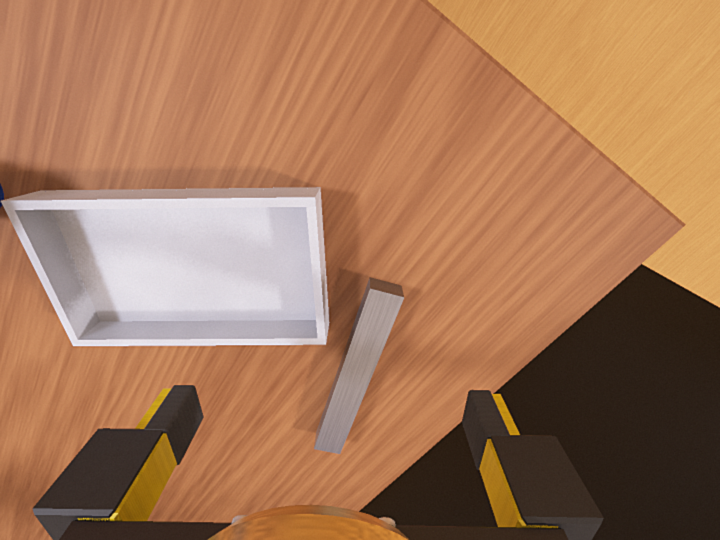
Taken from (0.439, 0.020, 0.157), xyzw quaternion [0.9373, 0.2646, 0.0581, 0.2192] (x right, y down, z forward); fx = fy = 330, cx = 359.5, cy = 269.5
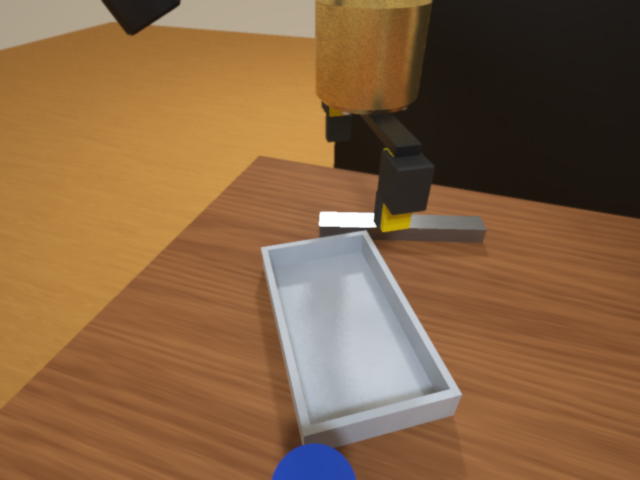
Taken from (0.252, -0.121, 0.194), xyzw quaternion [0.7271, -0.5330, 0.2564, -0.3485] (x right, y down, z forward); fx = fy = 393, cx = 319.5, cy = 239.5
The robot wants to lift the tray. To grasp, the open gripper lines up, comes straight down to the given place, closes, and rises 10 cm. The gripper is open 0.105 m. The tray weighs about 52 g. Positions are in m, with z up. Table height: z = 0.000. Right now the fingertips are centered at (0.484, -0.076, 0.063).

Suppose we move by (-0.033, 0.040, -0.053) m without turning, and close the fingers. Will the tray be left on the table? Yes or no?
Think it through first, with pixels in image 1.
Open fingertips: (212, 234) and (434, 237)
Their height above the table: 0.010 m
Way in: clear.
The fingers overlap it by 0.010 m from their tips.
Width at the pads: 0.003 m
Once gripped, the pads press on it head-on.
Weight: about 52 g
Center of mass: (193, 267), 0.067 m horizontally from the middle of where it's gripped
The pads can hold that.
Answer: No

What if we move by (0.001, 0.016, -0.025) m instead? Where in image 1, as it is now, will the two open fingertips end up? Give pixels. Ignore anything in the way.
(238, 335) and (473, 339)

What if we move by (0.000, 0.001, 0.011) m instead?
(187, 425) and (474, 430)

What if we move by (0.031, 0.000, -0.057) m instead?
(296, 342) and (479, 345)
